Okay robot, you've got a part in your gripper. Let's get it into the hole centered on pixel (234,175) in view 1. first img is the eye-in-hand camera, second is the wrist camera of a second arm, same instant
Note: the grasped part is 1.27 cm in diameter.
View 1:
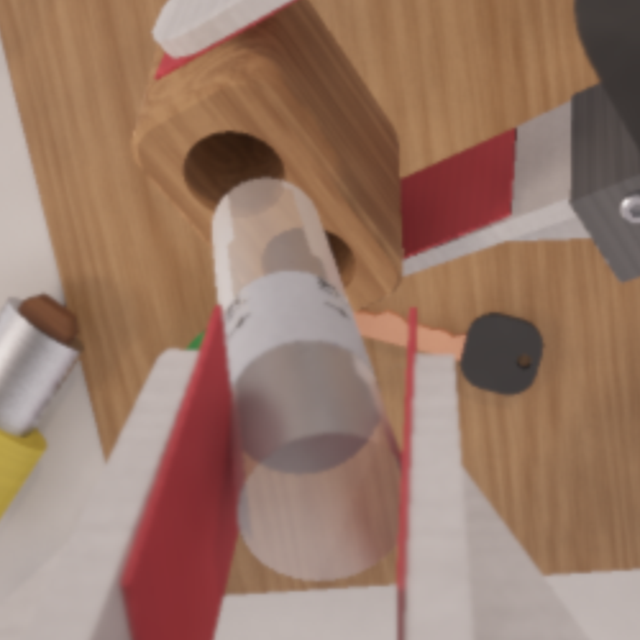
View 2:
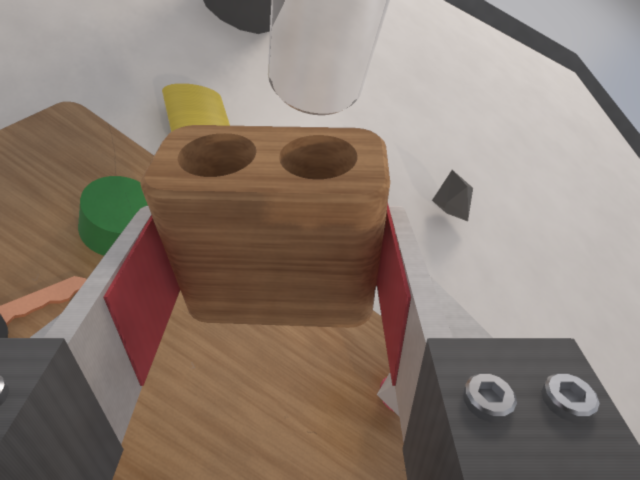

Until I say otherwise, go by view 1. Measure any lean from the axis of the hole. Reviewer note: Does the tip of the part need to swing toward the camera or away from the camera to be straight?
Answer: The tip needs to swing 18.4° toward the camera.

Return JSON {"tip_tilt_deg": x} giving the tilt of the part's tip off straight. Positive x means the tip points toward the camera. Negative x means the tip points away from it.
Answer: {"tip_tilt_deg": -18.4}

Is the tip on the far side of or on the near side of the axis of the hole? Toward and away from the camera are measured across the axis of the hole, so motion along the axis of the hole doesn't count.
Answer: near side

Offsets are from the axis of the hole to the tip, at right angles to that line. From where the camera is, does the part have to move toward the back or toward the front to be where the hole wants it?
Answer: back
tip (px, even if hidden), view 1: (266, 228)
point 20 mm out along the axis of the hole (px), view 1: (220, 273)
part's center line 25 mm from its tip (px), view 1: (284, 313)
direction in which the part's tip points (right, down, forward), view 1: [-0.19, -0.48, 0.86]
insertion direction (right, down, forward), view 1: [-0.03, -0.72, 0.69]
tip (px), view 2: (315, 83)
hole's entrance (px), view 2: (318, 155)
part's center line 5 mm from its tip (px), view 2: (320, 51)
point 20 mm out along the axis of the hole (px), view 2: (316, 31)
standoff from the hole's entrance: 15.6 mm
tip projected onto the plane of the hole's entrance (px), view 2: (316, 177)
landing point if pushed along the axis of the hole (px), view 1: (273, 154)

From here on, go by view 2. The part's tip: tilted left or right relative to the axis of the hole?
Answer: left
